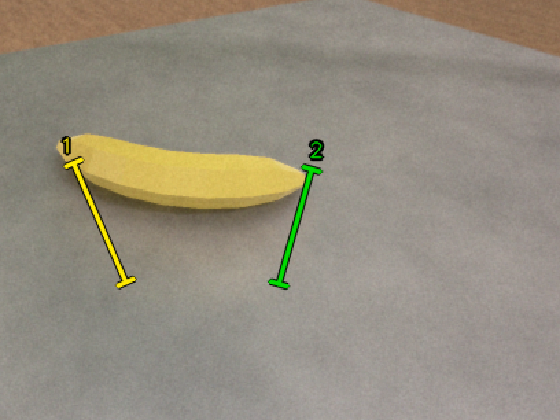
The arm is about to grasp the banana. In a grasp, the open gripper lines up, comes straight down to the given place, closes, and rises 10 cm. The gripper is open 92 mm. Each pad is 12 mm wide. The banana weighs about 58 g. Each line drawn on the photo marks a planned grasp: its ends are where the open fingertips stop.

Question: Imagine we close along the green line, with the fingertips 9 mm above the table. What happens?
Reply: It slips out of the fingers as they lift.
